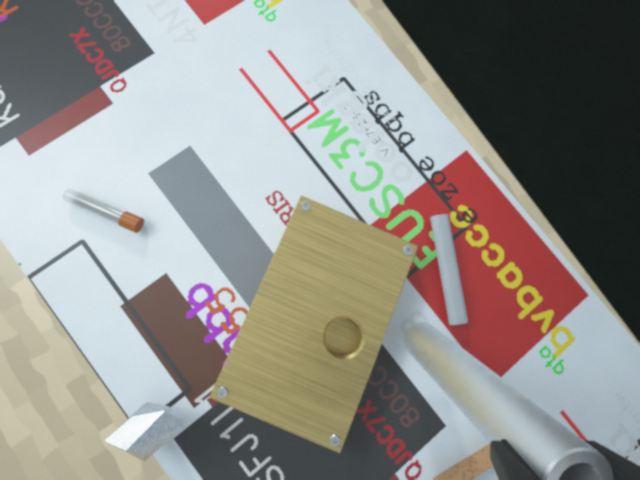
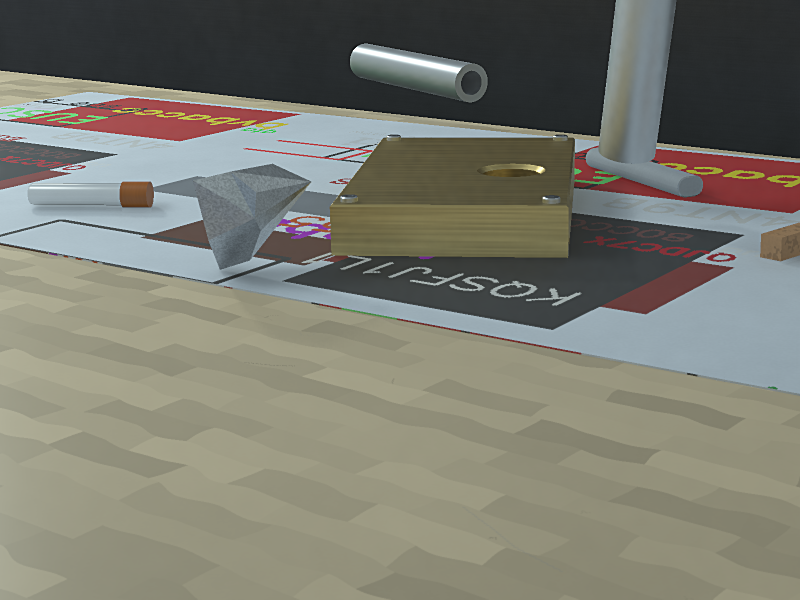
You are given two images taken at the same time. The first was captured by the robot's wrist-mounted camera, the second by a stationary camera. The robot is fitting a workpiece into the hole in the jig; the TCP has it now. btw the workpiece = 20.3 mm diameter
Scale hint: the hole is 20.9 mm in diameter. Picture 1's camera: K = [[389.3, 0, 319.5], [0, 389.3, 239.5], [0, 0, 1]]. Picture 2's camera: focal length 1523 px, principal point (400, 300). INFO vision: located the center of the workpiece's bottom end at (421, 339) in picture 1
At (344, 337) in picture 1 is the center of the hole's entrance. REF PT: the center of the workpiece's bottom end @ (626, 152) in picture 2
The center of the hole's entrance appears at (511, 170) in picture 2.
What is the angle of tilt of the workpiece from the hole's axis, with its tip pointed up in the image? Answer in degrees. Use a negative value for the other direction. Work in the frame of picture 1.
13
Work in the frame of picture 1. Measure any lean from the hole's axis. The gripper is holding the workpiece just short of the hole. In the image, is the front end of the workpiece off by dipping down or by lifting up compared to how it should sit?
up
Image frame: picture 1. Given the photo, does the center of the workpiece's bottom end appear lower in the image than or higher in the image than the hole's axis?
lower
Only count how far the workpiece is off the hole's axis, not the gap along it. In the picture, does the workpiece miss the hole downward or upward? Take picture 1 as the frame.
It misses downward in the picture.
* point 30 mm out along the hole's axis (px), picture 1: (353, 342)
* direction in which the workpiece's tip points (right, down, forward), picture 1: [-0.09, -0.07, 0.99]
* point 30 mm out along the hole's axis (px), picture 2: (510, 85)
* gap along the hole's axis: 3.5 mm
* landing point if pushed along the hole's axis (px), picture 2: (626, 161)
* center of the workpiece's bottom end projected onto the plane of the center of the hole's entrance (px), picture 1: (419, 339)
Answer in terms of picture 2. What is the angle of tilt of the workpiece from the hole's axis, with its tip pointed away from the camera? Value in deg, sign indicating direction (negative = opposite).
12
